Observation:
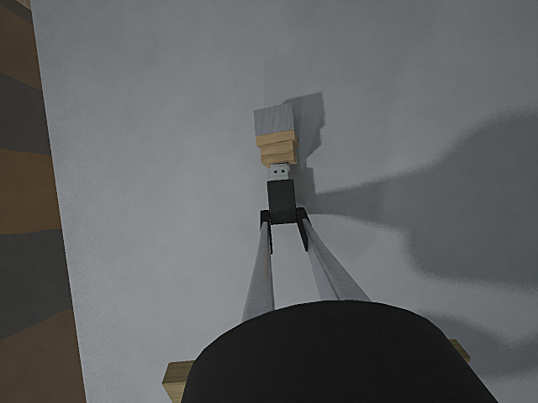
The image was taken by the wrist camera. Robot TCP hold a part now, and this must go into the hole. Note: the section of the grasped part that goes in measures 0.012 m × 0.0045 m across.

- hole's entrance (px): (279, 164)
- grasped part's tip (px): (278, 164)
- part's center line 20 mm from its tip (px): (280, 192)
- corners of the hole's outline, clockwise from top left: (270, 164), (287, 162), (289, 163), (272, 165)
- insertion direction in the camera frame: [-0.07, -1.00, 0.07]
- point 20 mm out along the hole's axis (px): (281, 191)
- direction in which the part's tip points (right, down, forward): [-0.08, -0.99, 0.06]
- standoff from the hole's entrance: 0 mm
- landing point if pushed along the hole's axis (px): (278, 164)
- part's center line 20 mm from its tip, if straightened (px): (280, 192)
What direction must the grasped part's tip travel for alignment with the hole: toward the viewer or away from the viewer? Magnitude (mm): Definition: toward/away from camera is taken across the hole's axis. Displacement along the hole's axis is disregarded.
Unclear from this view: somewhere between 3 mm toward and 9 mm away. I'd look again from closer, or from another side.
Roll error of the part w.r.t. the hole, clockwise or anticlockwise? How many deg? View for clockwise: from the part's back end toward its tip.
Unclear from this view: probably between 41.0° clockwise and 13.0° clockwise. I'd look again from closer, or from another side.
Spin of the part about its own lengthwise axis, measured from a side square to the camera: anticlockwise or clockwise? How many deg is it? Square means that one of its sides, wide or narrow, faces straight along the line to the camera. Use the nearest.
Can't tell exactly from this view: somewhere between 24.0° clockwise and 5.0° anticlockwise. I'd look again from closer, or from another side.
